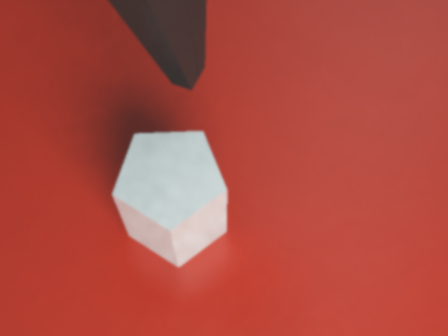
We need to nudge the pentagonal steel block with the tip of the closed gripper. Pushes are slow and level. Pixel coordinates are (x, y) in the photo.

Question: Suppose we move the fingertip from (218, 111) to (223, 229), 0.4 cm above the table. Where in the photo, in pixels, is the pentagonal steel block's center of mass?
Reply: (173, 198)

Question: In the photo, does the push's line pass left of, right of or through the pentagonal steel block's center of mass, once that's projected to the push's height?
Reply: Right of it

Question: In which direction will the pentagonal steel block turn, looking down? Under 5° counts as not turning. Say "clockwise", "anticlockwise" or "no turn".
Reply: clockwise
